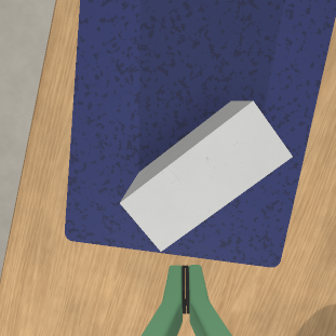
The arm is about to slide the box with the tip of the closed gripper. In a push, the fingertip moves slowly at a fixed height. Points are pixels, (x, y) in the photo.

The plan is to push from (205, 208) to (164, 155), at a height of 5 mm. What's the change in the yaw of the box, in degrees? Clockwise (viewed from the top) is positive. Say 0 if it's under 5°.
46
